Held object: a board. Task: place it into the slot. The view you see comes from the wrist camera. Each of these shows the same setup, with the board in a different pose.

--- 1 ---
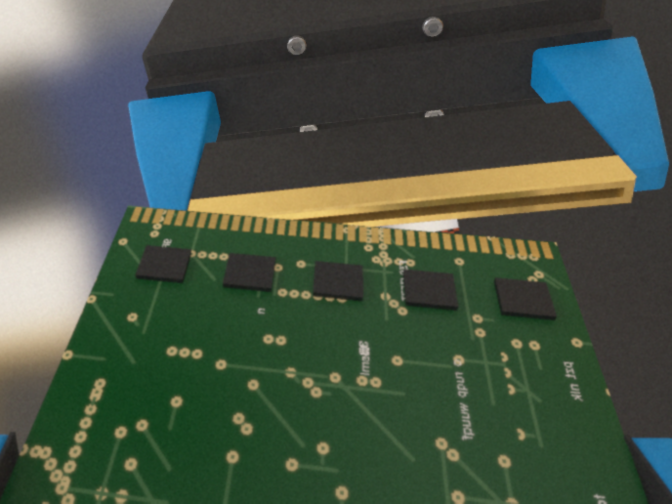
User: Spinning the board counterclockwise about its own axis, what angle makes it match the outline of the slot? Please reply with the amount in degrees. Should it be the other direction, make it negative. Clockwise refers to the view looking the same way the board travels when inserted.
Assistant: +10
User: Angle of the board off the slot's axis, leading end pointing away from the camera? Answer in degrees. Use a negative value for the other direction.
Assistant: -6

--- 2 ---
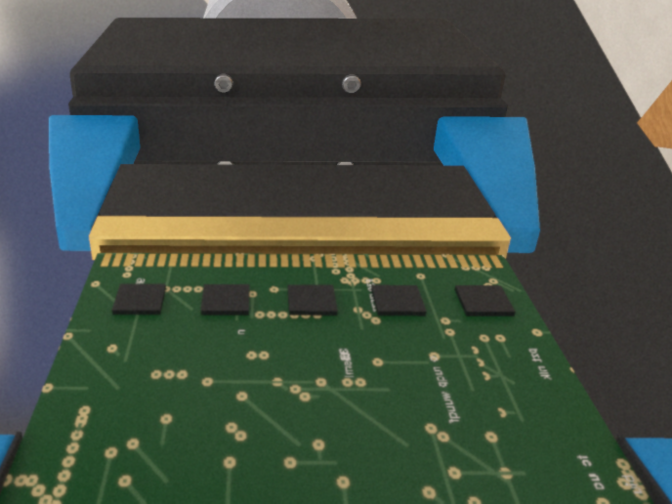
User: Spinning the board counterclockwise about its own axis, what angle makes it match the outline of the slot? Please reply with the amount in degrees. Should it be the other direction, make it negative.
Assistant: 0
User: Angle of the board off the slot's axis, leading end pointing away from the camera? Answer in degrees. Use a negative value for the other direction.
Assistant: 0

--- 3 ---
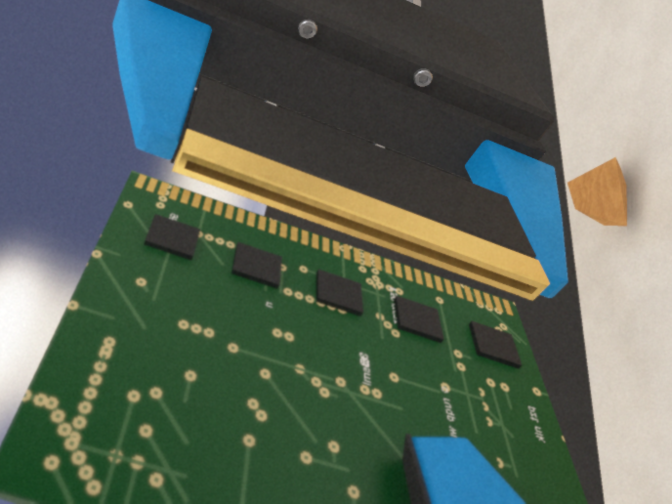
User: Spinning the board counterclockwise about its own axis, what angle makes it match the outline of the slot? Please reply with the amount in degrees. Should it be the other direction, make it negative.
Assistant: -3
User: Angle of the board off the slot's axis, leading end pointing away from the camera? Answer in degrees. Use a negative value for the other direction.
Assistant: +1

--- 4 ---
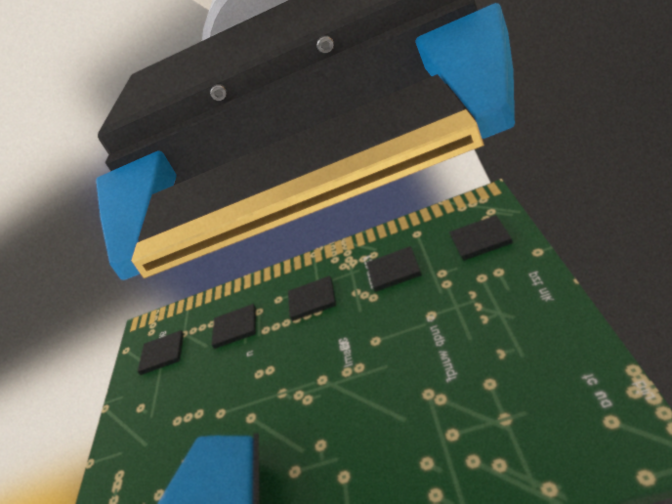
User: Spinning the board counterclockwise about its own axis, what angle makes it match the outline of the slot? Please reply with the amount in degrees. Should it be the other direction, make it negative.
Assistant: 0
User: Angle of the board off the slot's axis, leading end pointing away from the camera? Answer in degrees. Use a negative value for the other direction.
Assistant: 0

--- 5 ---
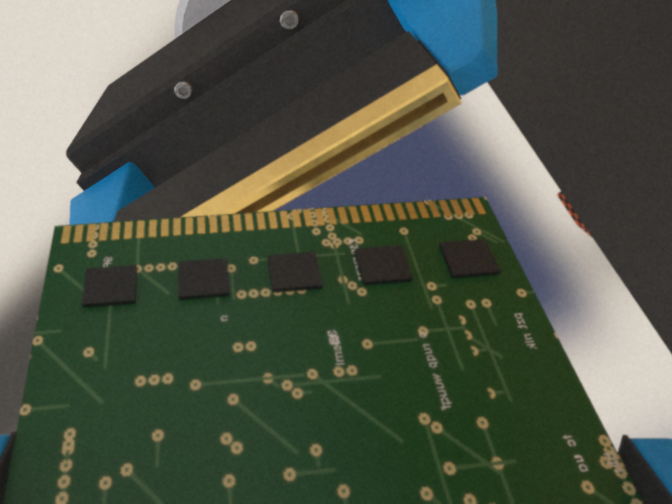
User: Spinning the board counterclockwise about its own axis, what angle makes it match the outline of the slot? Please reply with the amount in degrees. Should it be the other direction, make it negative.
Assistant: +34
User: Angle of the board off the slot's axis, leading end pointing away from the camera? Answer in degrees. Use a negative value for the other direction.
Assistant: -17

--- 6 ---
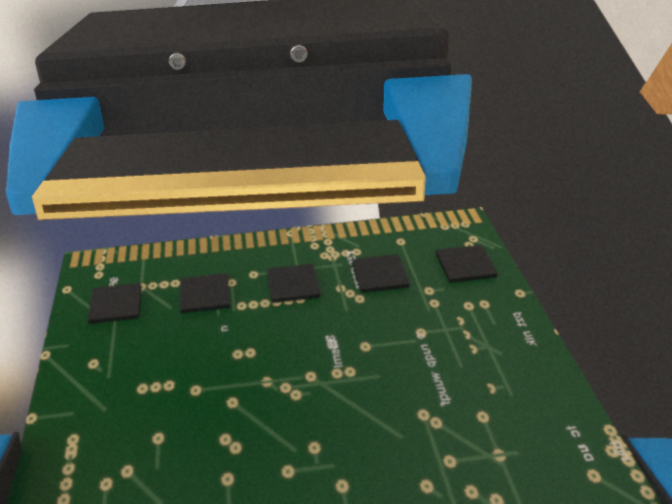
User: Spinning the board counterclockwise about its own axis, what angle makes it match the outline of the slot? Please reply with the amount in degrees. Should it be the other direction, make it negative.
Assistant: +1
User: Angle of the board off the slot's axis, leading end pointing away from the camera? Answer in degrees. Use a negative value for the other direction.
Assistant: -9

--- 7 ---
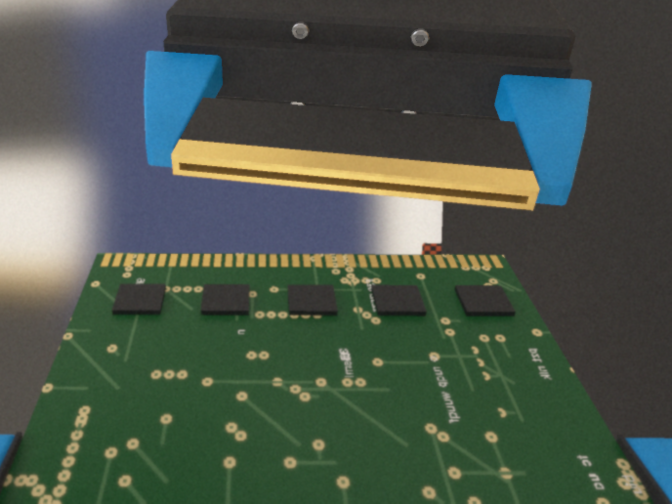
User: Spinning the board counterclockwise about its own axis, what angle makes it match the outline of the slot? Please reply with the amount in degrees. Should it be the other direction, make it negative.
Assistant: 0
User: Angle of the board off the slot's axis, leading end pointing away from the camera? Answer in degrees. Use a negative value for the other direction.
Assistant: +6

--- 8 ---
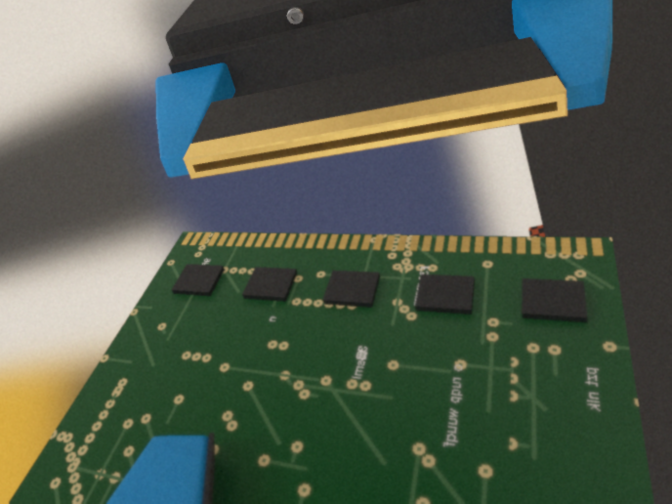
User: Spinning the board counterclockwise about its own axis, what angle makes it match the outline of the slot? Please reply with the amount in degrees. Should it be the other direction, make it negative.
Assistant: 0
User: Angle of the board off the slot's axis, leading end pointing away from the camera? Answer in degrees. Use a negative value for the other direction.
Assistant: -5
